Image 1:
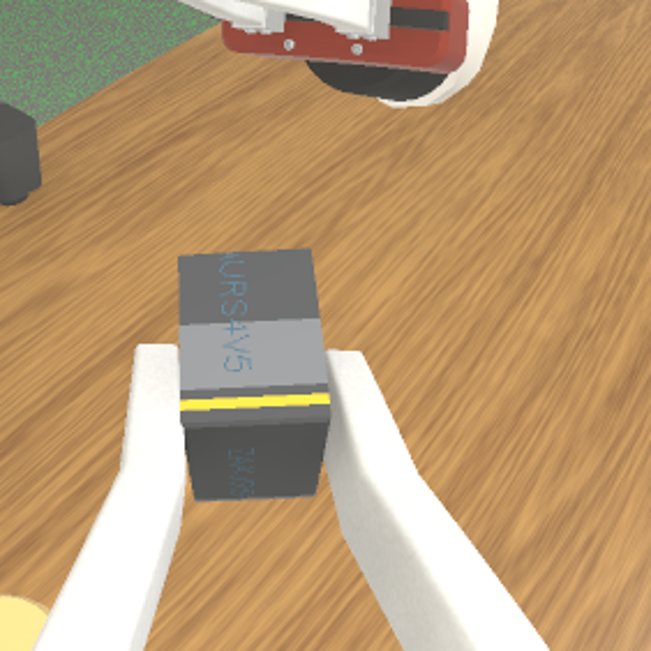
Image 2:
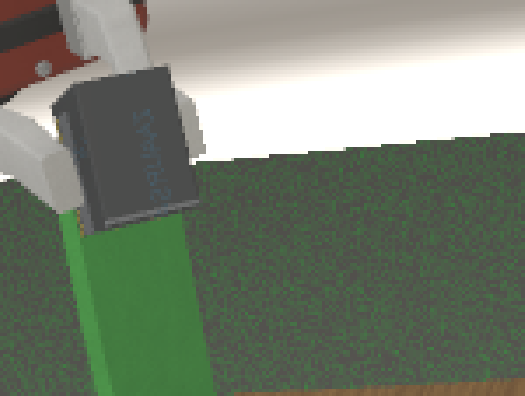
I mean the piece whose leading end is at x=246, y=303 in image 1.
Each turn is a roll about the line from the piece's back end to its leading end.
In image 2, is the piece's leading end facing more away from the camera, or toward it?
toward
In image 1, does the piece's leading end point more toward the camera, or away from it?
away
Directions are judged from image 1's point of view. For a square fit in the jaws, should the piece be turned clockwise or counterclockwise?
clockwise
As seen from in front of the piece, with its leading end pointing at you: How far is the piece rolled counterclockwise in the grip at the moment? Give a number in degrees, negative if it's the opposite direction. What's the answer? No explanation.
-9
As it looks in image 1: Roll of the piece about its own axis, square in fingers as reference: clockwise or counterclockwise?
counterclockwise
